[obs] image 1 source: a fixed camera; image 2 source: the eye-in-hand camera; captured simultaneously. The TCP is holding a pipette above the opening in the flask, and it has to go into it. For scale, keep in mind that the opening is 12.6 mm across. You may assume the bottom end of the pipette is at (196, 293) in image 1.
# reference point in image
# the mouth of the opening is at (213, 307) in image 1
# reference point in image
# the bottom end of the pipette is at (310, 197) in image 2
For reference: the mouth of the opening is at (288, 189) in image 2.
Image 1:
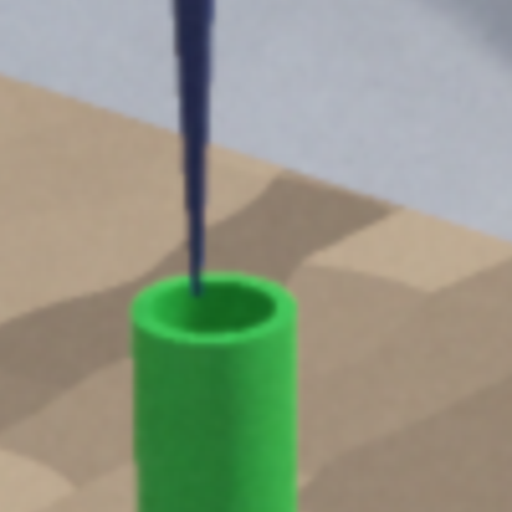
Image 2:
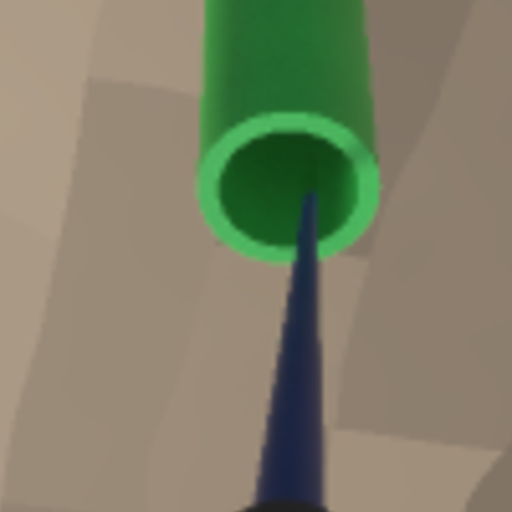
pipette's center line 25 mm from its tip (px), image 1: (194, 69)
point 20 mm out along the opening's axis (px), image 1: (210, 120)
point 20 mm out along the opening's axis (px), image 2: (291, 327)
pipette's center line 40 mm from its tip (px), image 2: (292, 468)
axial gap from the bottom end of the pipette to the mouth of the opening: 1 mm
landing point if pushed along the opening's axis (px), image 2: (310, 190)
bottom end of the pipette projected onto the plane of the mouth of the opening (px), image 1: (196, 303)
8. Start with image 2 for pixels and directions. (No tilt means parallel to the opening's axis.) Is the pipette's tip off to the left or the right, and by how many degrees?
The right, 3.0°
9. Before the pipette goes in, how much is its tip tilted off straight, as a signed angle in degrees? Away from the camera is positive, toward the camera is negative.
+4.9°
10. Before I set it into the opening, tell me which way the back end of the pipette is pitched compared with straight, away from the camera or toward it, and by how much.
Toward the camera by 4.9°
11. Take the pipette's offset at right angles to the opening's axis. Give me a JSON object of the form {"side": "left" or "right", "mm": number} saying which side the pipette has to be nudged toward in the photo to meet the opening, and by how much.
{"side": "left", "mm": 2}
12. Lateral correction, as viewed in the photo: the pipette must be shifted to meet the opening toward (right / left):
Left
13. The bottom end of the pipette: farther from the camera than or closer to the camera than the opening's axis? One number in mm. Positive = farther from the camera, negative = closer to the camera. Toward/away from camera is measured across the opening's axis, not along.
0
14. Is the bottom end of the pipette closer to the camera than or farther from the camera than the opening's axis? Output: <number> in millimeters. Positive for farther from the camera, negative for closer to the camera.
0
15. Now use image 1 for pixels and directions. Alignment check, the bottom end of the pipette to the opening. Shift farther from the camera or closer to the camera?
closer
